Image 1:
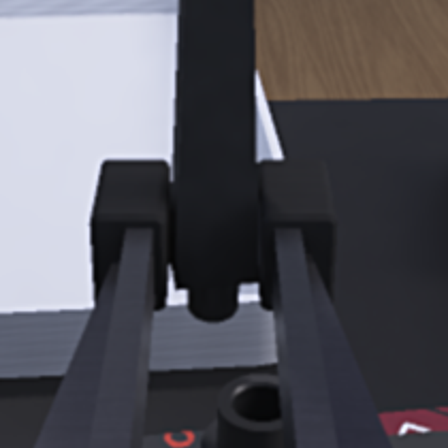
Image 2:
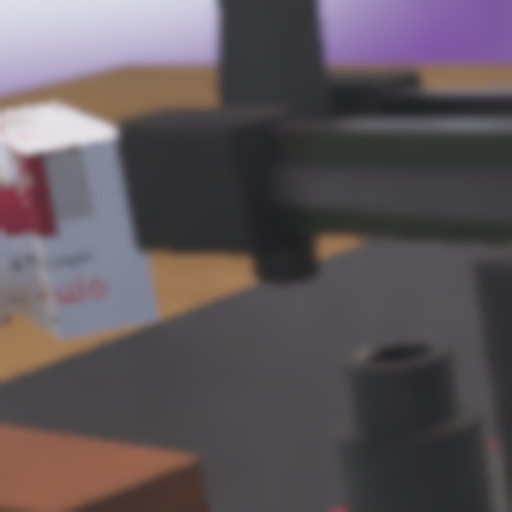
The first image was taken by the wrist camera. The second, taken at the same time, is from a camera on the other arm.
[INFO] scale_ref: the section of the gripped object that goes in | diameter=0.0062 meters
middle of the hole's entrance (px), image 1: (261, 401)
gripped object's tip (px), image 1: (212, 306)
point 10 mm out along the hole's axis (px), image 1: (263, 330)
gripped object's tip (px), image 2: (286, 276)
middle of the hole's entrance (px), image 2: (396, 352)
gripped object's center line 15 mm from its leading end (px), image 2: (275, 117)
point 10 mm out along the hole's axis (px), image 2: (381, 250)
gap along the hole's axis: 8.6 mm
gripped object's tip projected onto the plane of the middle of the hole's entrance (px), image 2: (301, 365)
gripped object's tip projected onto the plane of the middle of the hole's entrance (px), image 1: (212, 365)
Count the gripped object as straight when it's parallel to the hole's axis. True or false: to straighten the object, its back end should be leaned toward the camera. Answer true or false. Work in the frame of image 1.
false
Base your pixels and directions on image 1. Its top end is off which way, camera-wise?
Toward the camera.
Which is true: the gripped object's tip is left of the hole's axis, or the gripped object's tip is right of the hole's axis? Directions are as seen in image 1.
left
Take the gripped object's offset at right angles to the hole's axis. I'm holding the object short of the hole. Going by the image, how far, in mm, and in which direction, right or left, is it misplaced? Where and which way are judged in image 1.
5.8 mm, left
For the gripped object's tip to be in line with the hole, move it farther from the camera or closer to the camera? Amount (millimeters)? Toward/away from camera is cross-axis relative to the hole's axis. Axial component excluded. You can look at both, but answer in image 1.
6.7 mm closer
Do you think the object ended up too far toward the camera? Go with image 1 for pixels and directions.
No
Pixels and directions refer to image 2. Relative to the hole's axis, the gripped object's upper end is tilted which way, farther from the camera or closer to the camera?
closer
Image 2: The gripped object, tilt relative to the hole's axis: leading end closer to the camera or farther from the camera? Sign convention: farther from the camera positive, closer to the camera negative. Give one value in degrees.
4
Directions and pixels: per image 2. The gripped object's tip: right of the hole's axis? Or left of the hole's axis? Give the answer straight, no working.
left
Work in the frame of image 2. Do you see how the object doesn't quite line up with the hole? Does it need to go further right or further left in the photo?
It needs to go further right.
